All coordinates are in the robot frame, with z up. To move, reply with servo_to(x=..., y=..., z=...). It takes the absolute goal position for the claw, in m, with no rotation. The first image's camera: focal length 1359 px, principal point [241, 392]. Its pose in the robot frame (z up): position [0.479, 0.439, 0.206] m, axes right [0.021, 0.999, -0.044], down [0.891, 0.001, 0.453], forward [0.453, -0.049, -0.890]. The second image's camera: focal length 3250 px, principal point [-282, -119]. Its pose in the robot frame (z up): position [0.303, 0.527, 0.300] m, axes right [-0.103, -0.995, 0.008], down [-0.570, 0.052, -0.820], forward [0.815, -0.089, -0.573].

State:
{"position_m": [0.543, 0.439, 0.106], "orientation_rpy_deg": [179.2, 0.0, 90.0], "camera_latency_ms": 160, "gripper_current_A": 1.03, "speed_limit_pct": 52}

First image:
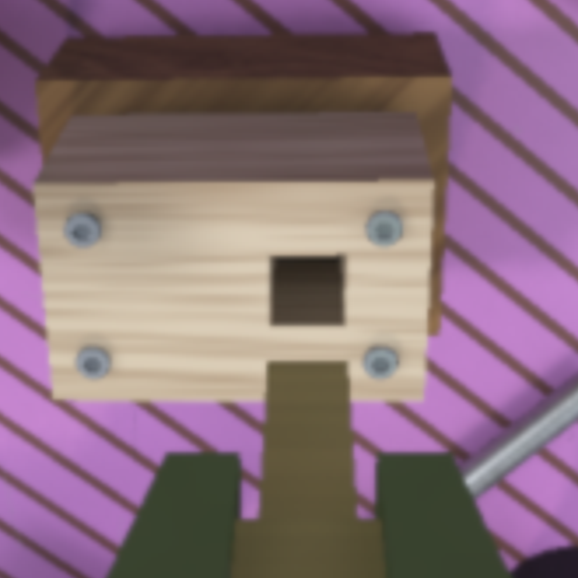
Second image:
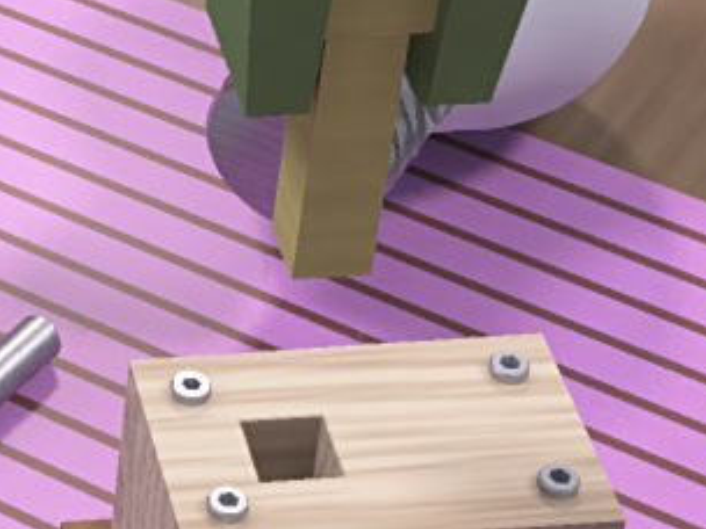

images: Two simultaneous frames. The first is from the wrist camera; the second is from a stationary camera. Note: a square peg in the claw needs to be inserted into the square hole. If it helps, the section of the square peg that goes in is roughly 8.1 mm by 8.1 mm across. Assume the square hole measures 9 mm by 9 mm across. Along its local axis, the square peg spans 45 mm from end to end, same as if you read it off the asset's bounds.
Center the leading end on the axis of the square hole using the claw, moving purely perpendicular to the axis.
servo_to(x=0.543, y=0.439, z=0.106)

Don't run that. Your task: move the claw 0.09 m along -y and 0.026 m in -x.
servo_to(x=0.517, y=0.349, z=0.106)

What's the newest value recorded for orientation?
[179.2, 0.0, 90.0]
